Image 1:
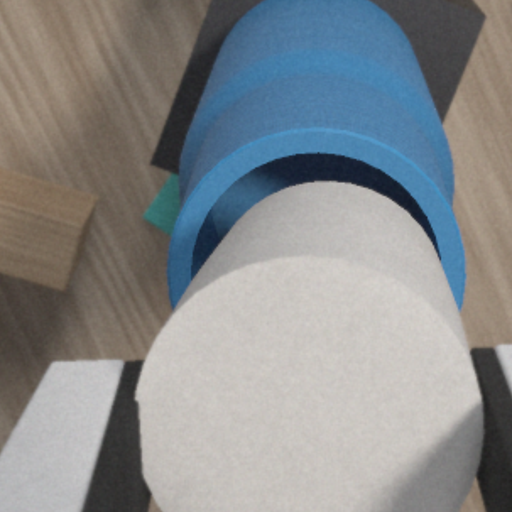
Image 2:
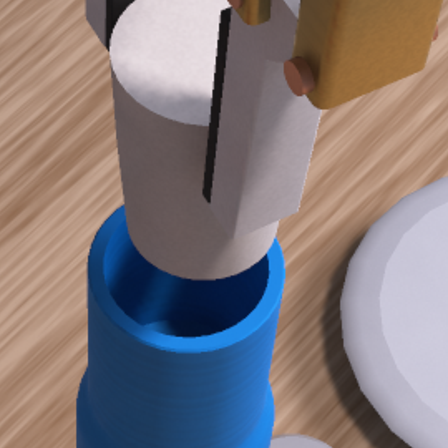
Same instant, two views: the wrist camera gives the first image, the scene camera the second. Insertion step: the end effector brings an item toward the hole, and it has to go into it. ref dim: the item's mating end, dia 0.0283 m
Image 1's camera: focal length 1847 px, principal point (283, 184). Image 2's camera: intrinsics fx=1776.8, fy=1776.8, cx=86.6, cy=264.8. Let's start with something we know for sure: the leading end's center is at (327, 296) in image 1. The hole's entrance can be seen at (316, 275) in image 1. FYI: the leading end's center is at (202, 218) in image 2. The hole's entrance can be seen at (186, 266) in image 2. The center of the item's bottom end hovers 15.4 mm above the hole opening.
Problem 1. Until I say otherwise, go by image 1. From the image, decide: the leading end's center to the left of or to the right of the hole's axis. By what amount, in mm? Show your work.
Leading end at (327, 296), hole at (316, 275)
Gap along the axis ≈ 15.4 mm
Pushed straight in, it lands at (326, 262)
Its miss has a component of 10.3 px to the right
Scale that way ≈ 8.61 px/mm
Offset = 10.3 / 8.61 = 1.2 mm
Final answer: Right, 1.2 mm
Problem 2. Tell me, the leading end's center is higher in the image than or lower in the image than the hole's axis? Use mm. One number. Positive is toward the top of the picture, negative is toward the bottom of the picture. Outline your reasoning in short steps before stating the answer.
Leading end at (327, 296), hole at (316, 275)
Gap along the axis ≈ 15.4 mm
Pushed straight in, it lands at (326, 262)
Its miss has a component of 14.0 px toward the top of the picture
Scale that way ≈ 8.35 px/mm
Offset = 14.0 / 8.35 = 1.7 mm
Final answer: 1.7
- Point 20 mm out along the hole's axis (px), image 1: (316, 323)
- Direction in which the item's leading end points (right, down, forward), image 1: [0.06, -0.20, 0.98]
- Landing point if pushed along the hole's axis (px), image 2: (197, 268)
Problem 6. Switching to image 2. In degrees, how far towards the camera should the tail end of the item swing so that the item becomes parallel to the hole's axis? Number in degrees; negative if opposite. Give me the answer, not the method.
2
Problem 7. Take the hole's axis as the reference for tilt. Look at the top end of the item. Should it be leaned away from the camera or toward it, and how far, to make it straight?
Toward the camera, 2 degrees
